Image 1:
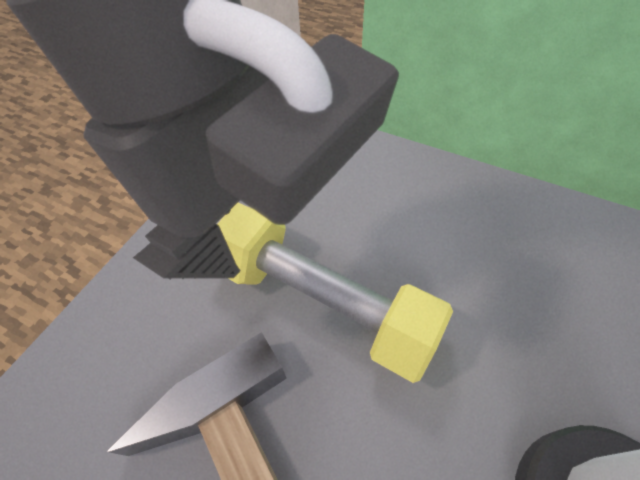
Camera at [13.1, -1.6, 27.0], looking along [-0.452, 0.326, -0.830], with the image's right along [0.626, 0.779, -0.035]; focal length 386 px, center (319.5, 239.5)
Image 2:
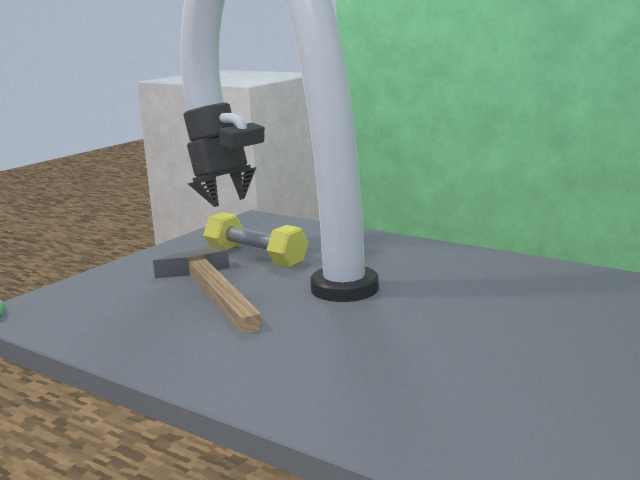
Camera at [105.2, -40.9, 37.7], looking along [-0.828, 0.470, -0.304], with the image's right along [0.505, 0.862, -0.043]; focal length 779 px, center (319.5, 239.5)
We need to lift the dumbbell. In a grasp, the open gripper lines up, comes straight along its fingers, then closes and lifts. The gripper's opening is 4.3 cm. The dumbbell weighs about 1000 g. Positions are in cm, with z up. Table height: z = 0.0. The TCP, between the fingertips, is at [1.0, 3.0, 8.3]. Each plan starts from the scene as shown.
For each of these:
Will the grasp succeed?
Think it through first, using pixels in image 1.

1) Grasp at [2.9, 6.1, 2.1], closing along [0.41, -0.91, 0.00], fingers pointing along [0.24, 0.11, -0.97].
Open fingertips: [312, 308] and [339, 260]
Their height above the table: 2.1 cm
Way in: clear.
The fingers overlap it by 1.8 cm from their tips.
Width at the pads: 2.4 cm
Once gripped, the pads press on it head-on.
Weight: about 1000 g
Center of mass: [323, 284]
The pads can hold that.
Answer: Yes.

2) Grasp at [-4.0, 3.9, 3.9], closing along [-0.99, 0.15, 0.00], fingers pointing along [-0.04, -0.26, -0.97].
Open fingertips: [233, 207] and [256, 247]
Their height above the table: 3.9 cm
Way in: a finger hits the dumbbell at [255, 237].
Answer: No.

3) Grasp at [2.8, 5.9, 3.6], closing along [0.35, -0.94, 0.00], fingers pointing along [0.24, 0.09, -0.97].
Open fingertips: [307, 299] and [338, 251]
Their height above the table: 3.6 cm
Way in: clear.
The fingers overlap it by 0.3 cm from their tips.
They meet a corner or a slope.
That's too steep for friction to hold.
Answer: No.

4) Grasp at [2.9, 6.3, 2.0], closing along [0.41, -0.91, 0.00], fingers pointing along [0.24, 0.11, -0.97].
Open fingertips: [315, 307] and [341, 260]
Their height above the table: 2.0 cm
Way in: clear.
The fingers overlap it by 1.9 cm from their tips.
Width at the pads: 2.4 cm
Once gripped, the pads press on it head-on.
Weight: about 1000 g
Center of mass: [323, 284]
The pads can hold that.
Answer: Yes.

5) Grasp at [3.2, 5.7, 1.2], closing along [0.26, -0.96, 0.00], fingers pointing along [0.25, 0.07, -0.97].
Open fingertips: [307, 318] and [341, 274]
Their height above the table: 1.2 cm
Way in: clear.
The fingers overlap it by 2.8 cm from their tips.
Width at the pads: 2.4 cm
Once gripped, the pads press on it about 5° from head-on.
Weight: about 1000 g
Center of mass: [323, 284]
The pads can hold that.
Answer: Yes.

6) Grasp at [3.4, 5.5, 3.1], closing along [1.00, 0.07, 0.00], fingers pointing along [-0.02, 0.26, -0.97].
Open fingertips: [303, 268] and [346, 309]
Their height above the table: 3.1 cm
Way in: a finger hits the dumbbell at [292, 262].
Answer: No.
